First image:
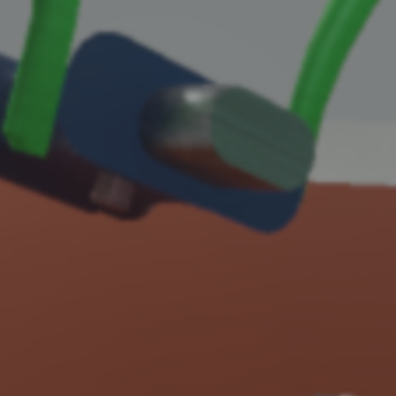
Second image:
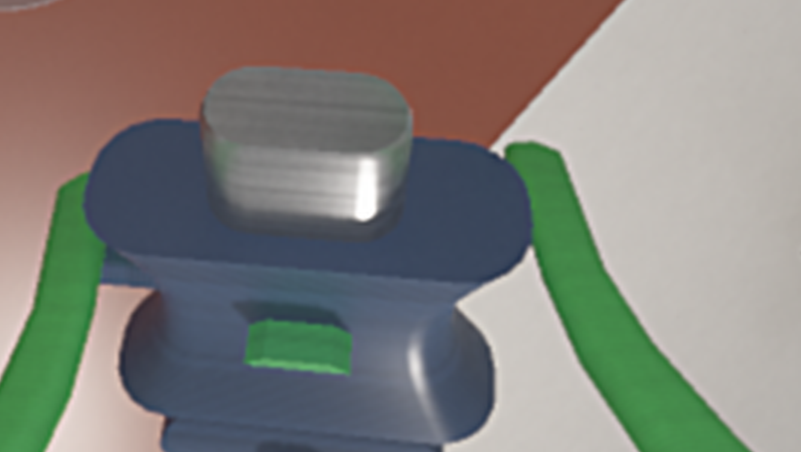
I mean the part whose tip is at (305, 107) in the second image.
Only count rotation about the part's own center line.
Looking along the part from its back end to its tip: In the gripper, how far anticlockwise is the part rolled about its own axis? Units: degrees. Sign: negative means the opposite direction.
8

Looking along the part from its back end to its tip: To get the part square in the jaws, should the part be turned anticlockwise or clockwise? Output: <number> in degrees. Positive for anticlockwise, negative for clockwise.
-8

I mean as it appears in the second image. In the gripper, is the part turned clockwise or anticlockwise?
clockwise

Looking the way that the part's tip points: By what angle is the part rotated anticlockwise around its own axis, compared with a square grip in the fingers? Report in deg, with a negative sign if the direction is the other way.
8
